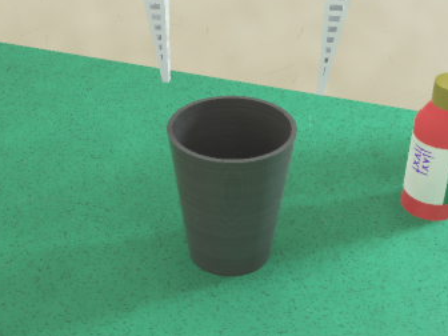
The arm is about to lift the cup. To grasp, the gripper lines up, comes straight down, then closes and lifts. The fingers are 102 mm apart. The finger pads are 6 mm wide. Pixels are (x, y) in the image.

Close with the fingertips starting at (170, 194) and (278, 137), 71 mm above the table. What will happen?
It's held firmly, and lifts cleanly.
